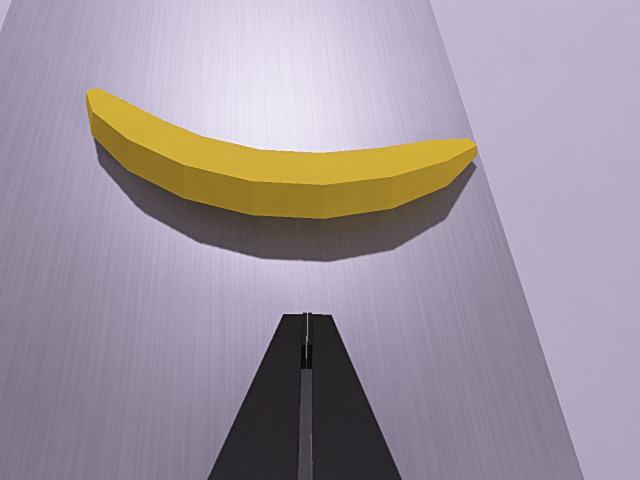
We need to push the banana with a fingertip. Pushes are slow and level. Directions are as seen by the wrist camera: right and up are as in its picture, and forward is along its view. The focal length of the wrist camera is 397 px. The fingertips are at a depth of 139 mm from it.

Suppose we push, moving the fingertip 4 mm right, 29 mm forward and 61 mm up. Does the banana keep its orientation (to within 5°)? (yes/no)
no
